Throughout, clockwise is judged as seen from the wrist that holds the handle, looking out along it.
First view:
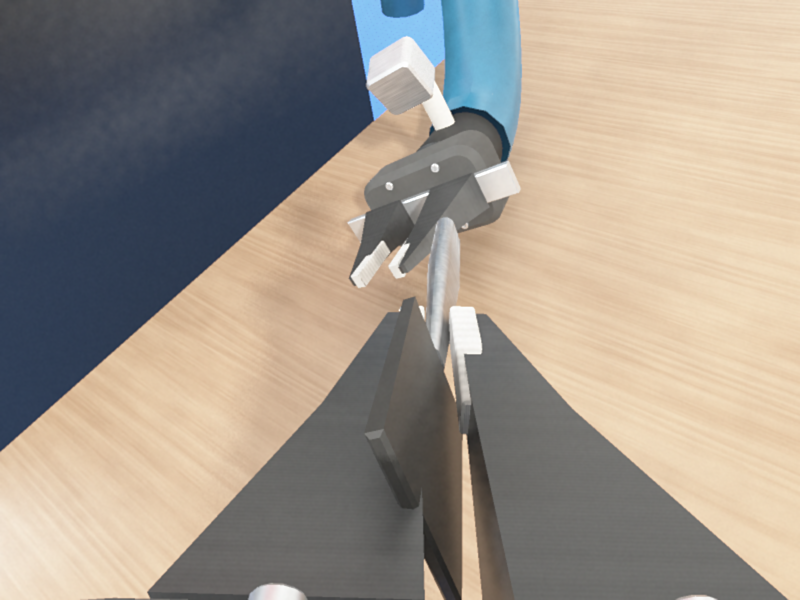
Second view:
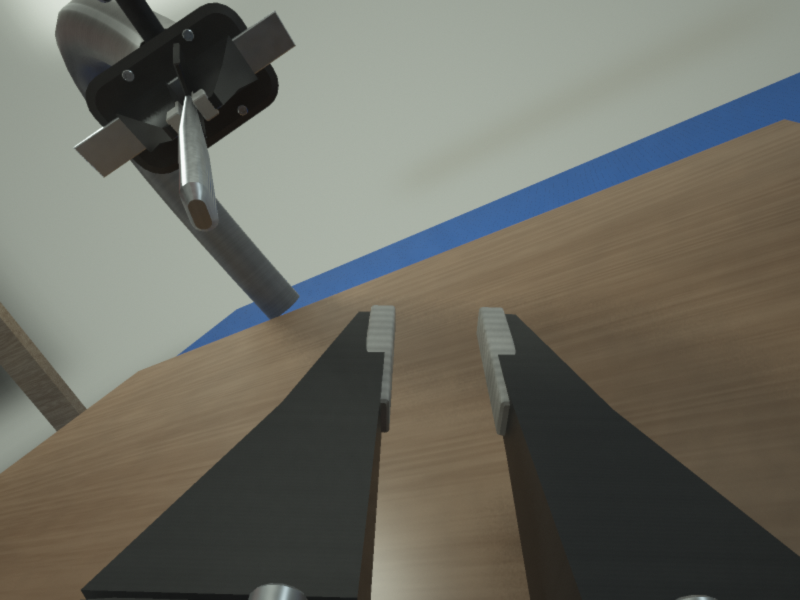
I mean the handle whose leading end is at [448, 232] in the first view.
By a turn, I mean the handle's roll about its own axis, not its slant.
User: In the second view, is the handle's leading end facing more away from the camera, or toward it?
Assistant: toward
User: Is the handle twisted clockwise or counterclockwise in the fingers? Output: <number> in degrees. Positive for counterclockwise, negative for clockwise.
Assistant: +21
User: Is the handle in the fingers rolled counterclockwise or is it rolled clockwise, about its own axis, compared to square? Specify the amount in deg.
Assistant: counterclockwise, 21 degrees
